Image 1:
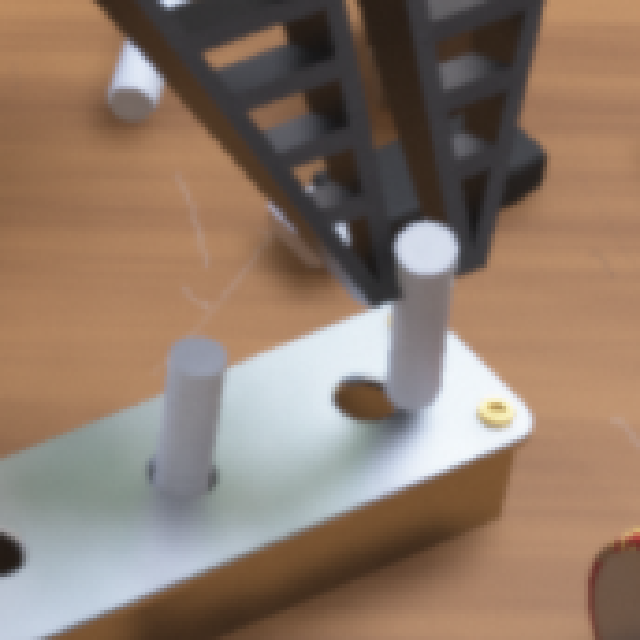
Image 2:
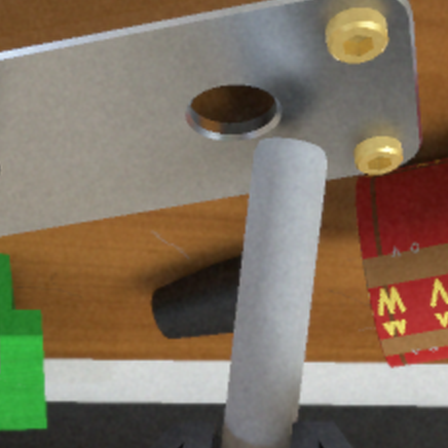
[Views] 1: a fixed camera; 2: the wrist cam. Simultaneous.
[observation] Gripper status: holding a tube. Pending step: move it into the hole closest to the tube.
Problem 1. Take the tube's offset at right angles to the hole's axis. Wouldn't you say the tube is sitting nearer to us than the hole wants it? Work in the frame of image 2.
No
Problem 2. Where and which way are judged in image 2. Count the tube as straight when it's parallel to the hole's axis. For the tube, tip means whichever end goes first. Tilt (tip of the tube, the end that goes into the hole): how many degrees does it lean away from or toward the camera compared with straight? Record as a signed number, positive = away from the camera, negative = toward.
-15°
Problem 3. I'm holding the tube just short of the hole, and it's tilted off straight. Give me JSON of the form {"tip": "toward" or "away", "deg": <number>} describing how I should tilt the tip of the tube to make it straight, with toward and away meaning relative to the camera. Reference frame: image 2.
{"tip": "away", "deg": 15}
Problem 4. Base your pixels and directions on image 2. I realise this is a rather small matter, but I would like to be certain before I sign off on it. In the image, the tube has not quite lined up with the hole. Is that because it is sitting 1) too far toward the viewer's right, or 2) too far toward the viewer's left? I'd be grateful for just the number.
1
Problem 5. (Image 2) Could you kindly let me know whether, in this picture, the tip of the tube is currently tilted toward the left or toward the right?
The tip is tilted toward the right.
